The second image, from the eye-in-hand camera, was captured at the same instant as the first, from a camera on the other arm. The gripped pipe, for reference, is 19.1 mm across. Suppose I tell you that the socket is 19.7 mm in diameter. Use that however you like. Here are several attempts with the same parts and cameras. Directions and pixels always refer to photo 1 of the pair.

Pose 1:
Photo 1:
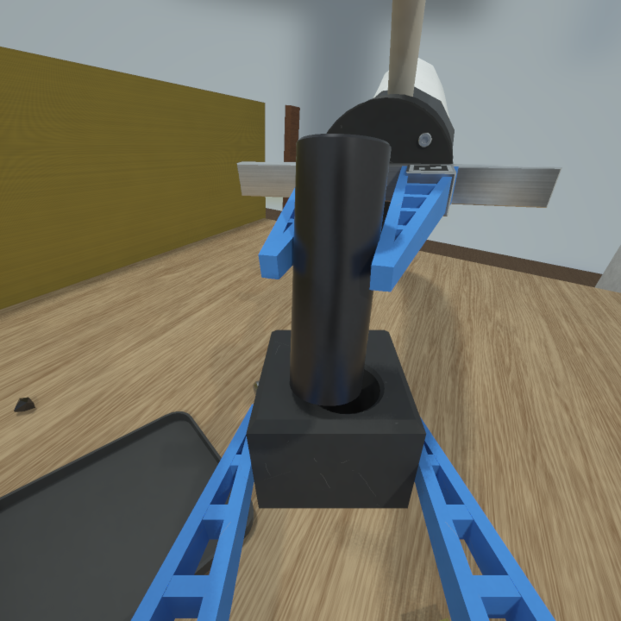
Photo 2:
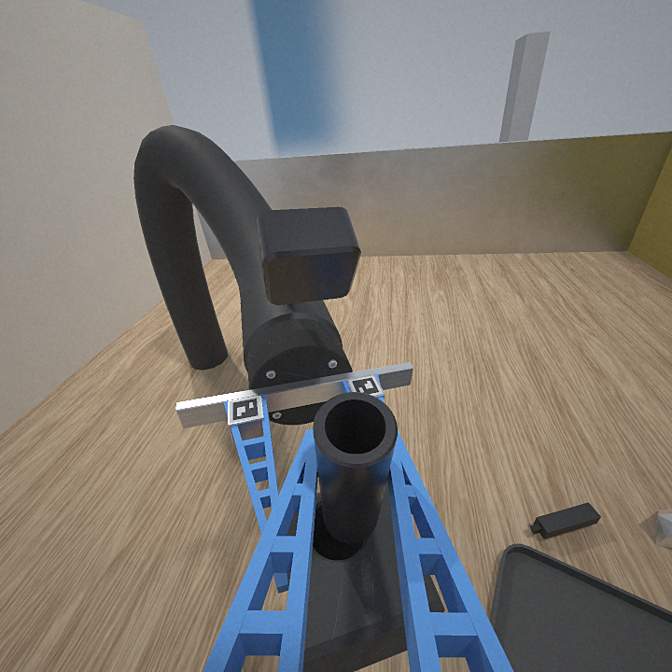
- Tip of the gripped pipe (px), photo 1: [325, 383]

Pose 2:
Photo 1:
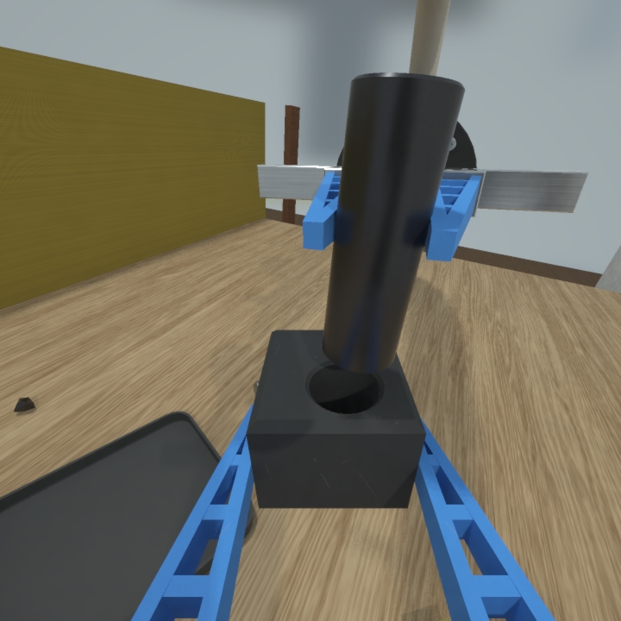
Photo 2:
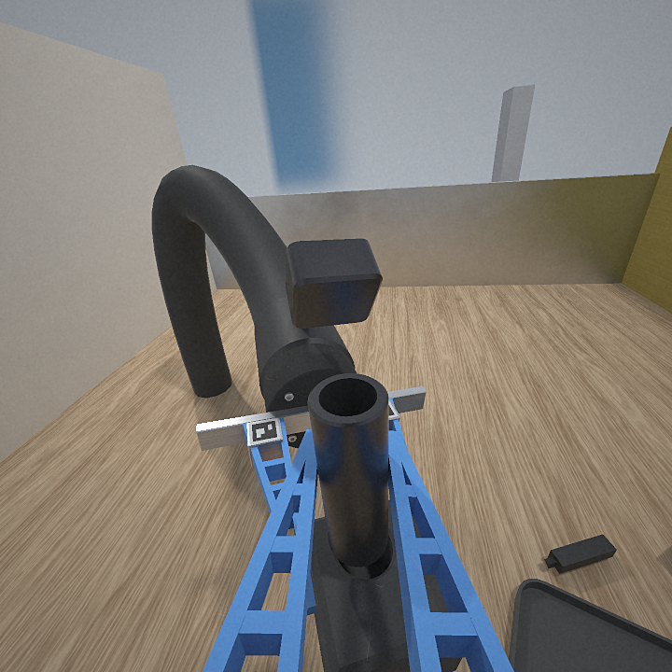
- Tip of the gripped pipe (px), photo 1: [358, 348]

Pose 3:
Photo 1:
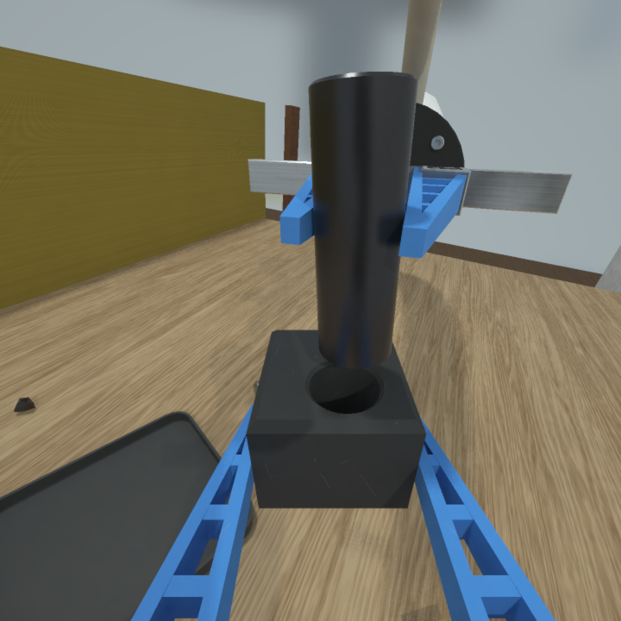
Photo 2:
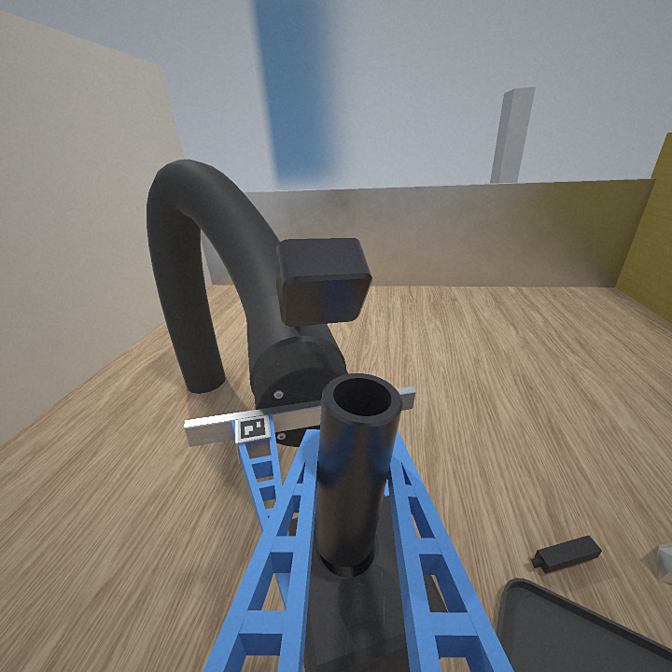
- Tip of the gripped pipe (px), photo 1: [354, 345]

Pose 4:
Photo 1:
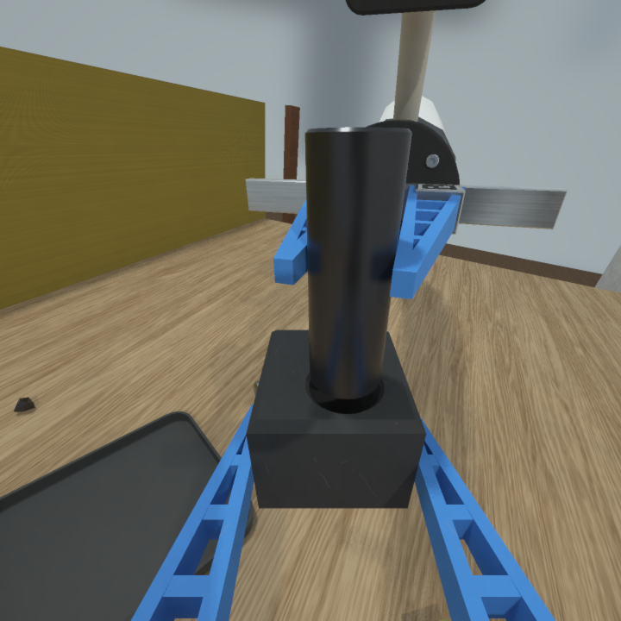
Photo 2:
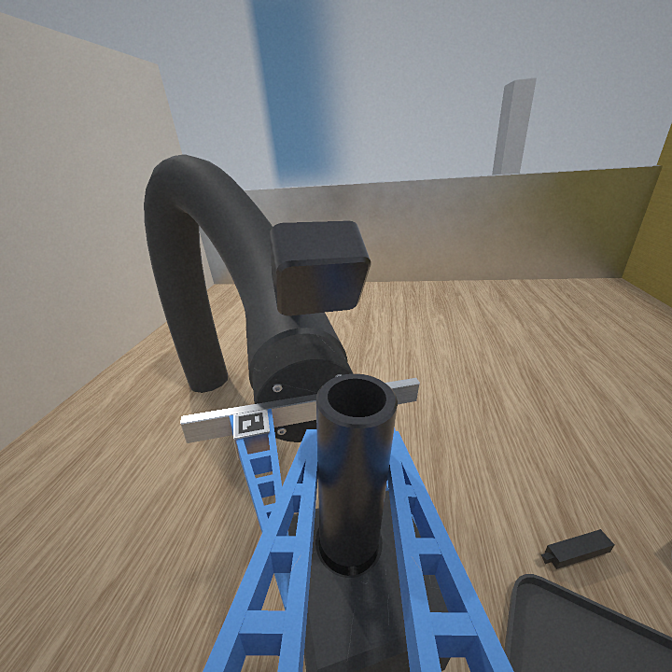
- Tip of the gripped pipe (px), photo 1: [345, 373]
